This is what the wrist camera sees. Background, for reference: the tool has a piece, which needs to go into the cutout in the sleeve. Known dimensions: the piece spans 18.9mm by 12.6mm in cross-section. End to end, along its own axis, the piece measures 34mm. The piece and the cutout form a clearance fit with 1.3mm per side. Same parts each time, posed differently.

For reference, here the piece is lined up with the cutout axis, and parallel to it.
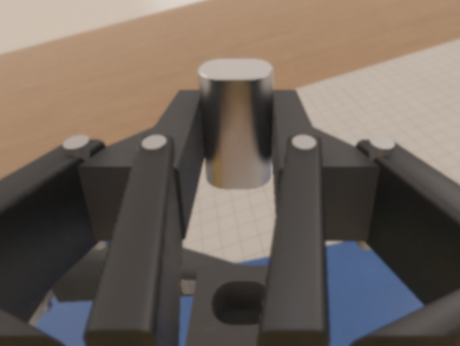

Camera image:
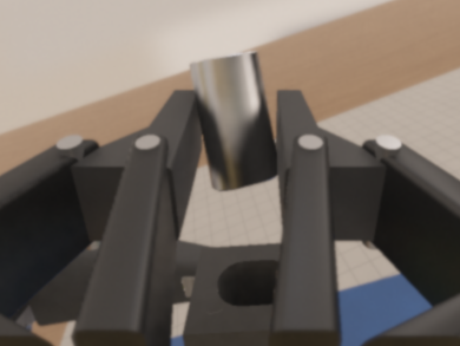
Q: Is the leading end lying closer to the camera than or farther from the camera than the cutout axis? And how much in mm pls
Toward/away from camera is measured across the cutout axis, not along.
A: 3.9 mm farther

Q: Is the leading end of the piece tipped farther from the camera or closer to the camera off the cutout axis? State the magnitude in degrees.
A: 14° closer

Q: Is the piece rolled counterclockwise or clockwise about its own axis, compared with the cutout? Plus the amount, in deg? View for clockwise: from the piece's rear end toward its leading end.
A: 16° counterclockwise

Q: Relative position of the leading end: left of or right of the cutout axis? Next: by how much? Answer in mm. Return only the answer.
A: 0.3 mm right

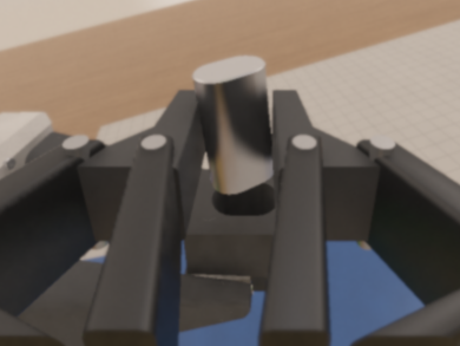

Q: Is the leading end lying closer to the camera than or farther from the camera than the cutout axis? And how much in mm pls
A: 7.1 mm closer

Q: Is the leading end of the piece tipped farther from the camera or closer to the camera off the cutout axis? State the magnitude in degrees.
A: 1° closer

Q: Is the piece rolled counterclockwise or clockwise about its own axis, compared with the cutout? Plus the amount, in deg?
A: 28° counterclockwise

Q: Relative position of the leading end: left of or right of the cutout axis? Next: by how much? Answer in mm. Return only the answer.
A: 0.3 mm left

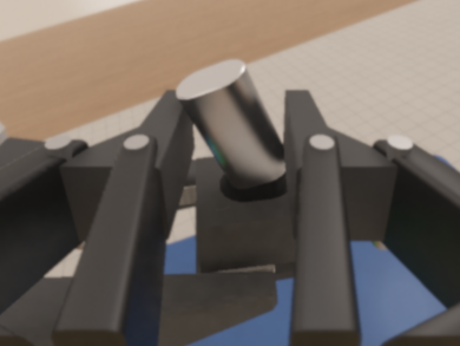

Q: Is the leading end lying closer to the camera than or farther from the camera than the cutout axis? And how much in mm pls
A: 0.1 mm farther

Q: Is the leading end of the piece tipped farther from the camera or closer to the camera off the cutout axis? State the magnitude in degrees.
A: 7° farther

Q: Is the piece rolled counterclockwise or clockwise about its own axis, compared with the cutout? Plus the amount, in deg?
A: 10° clockwise

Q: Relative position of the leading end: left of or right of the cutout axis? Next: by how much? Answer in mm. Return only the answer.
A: 1.1 mm right

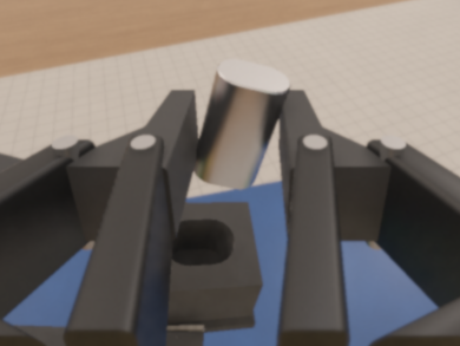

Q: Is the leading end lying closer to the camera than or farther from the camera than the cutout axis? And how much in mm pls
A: 6.2 mm farther

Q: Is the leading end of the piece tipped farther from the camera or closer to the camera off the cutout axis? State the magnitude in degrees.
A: 1° closer

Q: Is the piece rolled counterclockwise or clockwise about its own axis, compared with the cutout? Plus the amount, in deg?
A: 11° clockwise

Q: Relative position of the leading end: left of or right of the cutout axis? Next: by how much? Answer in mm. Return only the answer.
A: 2.5 mm right

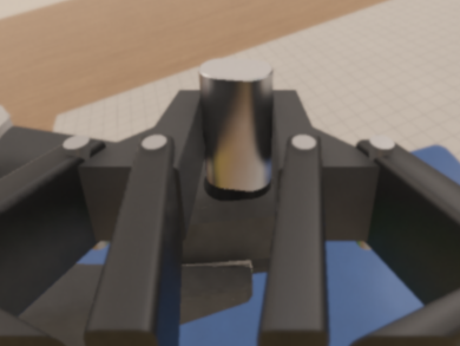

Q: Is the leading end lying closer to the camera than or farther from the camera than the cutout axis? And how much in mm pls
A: 5.1 mm closer

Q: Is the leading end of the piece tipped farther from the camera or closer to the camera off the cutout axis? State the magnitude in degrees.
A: 4° closer

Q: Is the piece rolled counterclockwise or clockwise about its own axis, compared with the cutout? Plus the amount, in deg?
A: 16° clockwise

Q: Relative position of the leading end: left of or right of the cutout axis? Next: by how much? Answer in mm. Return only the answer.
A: 0.1 mm right

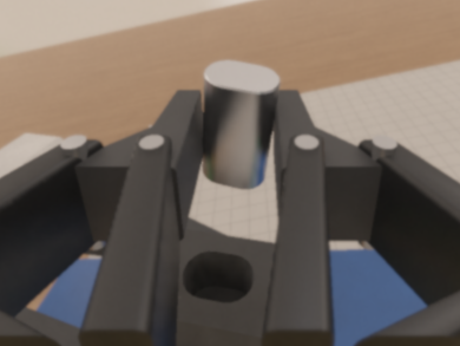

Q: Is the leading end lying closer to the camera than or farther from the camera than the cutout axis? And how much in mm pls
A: 10.7 mm farther

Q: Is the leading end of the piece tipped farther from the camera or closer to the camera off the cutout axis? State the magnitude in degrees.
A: 9° farther

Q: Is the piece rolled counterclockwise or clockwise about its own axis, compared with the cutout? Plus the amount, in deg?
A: 1° clockwise

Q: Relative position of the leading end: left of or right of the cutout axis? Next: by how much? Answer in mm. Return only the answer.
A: 6.1 mm right

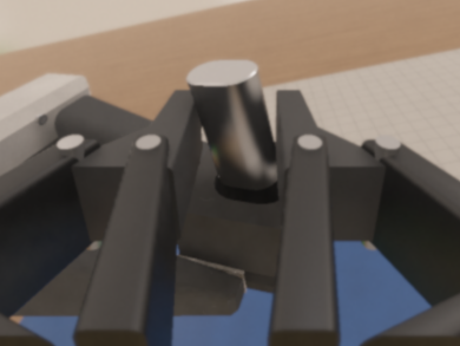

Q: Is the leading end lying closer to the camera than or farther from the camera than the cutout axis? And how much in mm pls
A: 2.0 mm farther

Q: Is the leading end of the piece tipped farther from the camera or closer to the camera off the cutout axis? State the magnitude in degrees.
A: 2° farther

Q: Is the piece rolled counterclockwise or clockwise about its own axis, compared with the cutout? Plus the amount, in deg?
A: 10° clockwise

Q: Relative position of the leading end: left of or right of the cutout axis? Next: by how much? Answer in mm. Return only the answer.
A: 0.4 mm left
